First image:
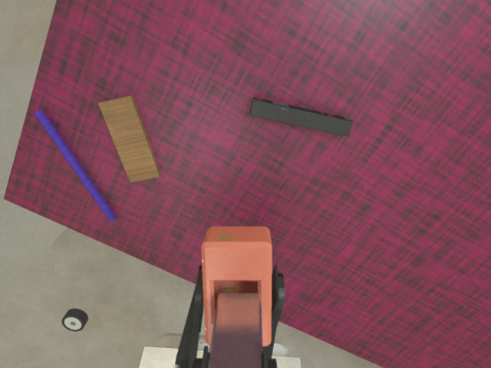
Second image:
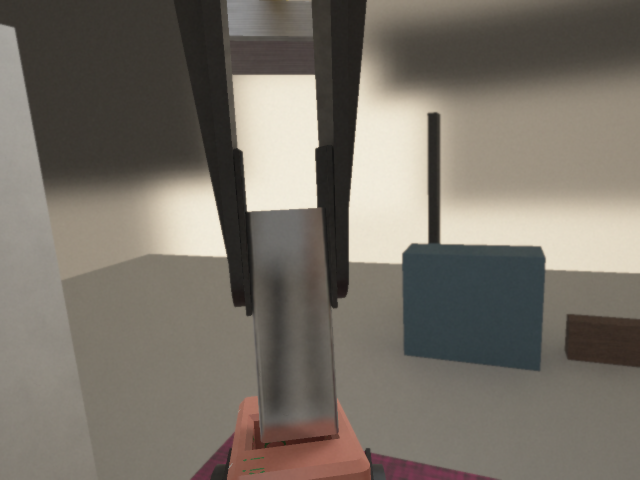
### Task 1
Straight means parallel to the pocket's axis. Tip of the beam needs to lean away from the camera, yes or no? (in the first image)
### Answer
Yes
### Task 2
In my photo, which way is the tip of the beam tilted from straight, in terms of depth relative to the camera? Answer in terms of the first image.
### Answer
Toward the camera
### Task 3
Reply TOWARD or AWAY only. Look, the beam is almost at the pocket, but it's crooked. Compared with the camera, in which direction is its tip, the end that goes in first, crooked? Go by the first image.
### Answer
TOWARD
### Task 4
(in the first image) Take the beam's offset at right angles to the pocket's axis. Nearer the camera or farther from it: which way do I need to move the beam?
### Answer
Nearer the camera.
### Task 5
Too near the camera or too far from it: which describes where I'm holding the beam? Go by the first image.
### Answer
Too far from it.
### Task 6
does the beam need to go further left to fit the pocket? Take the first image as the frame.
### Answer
yes
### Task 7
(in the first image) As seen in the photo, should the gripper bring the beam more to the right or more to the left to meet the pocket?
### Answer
It should bring it more to the left.
